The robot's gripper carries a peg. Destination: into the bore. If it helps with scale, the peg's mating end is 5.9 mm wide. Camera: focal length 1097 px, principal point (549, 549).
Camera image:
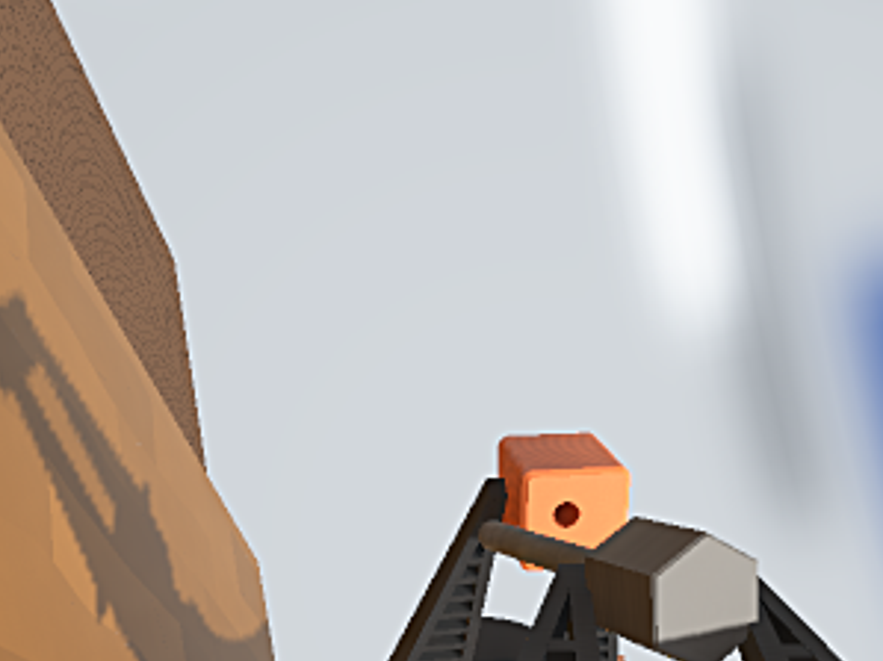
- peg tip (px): (492, 535)
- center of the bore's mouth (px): (566, 514)
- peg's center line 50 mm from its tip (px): (621, 576)
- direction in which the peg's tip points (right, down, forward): [-0.45, -0.14, 0.88]
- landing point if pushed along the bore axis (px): (466, 486)
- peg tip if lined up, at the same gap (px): (602, 565)
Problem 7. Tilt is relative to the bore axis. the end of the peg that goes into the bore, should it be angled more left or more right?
right
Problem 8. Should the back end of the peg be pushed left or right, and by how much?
Left, 13°
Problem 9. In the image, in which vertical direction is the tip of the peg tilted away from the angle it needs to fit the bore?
Down
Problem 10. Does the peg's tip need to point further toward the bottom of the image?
No
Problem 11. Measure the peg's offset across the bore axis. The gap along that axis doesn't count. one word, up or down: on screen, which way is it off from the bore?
up
